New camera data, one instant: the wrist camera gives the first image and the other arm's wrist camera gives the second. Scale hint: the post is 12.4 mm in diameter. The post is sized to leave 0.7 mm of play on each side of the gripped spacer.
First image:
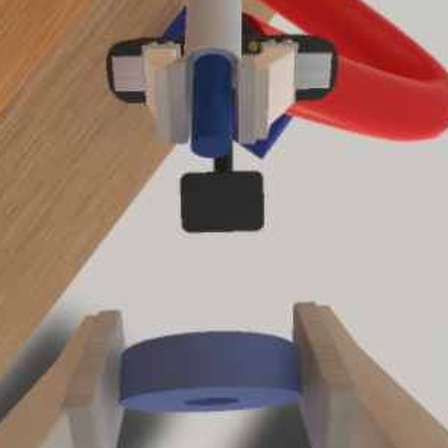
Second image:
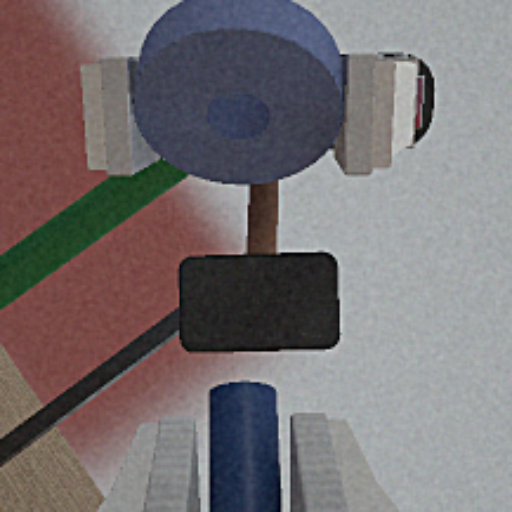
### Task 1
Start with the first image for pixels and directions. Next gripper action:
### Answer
Swing the gripped spacer's back end 3.4 degrees left and 5.9 degrees away from the camera, pivoting on its leading end. Move the gripped spacer 0.8 mm left and 3.5 mm toward the camera. Then push it straight on.
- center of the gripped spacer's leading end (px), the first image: [209, 354]
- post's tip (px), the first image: [210, 147]
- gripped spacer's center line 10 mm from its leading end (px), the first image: [211, 394]
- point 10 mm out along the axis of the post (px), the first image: [210, 176]
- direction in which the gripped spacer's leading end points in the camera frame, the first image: [-0.04, -0.88, 0.47]
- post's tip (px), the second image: [242, 392]
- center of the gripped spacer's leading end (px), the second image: [238, 116]
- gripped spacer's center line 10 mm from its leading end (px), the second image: [240, 84]
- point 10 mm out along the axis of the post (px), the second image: [241, 341]
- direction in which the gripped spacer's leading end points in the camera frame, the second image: [-0.04, 0.86, -0.52]
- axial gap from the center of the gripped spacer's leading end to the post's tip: 60.4 mm
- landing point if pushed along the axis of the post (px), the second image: [245, 386]
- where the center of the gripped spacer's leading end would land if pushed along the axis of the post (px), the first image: [213, 153]
